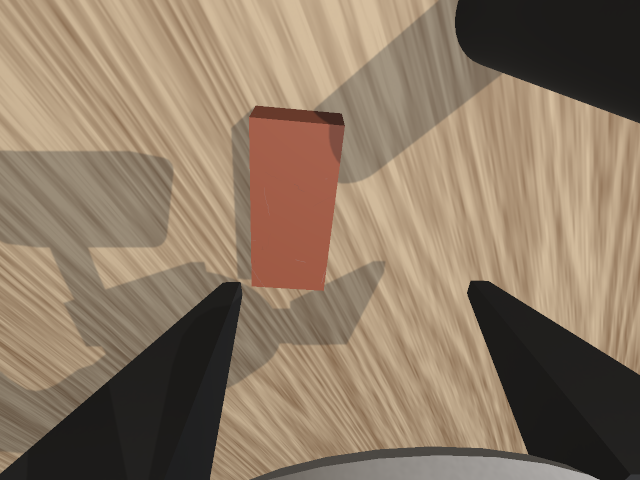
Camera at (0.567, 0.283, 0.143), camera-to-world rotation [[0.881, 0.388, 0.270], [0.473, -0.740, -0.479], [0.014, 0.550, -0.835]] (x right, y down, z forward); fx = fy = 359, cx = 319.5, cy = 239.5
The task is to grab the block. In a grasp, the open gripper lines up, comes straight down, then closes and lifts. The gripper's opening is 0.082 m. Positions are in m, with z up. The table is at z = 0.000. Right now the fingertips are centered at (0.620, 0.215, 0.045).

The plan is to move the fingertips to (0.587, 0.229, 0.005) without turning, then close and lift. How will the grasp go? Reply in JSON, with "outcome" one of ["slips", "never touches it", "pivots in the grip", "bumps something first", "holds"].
{"outcome": "holds"}

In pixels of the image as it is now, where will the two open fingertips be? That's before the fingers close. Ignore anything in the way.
(194, 171) and (395, 171)
